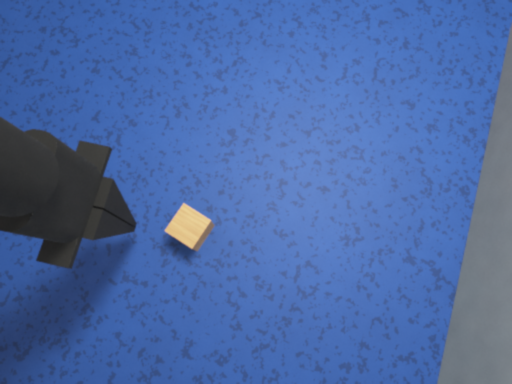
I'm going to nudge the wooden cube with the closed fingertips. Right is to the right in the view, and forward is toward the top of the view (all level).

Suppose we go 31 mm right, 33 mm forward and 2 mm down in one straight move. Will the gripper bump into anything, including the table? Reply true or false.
false
